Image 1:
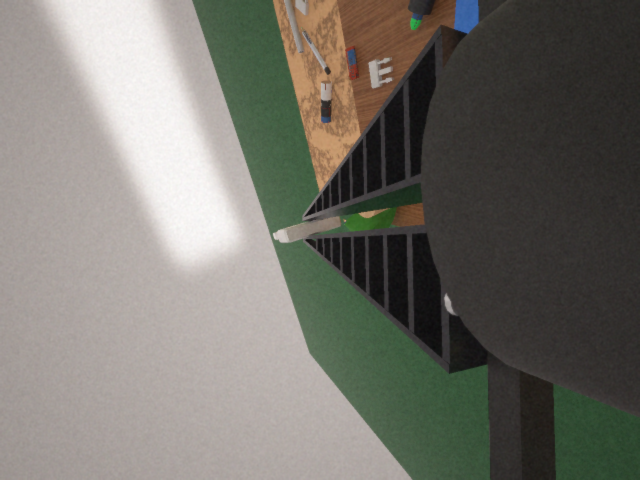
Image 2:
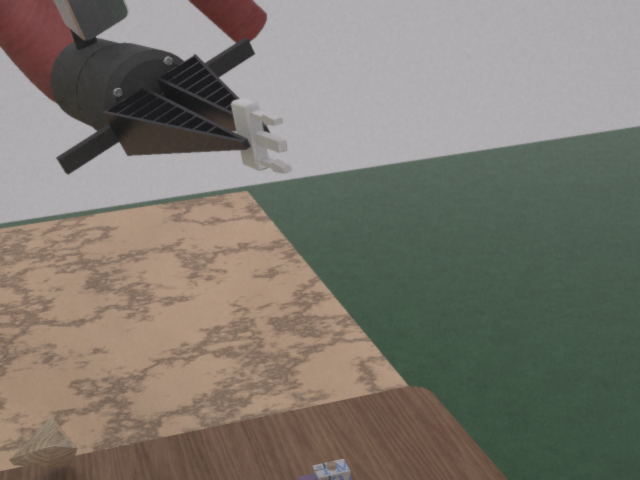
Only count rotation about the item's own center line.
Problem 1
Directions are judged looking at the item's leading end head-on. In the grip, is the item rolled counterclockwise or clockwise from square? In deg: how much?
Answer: clockwise, 15.9°
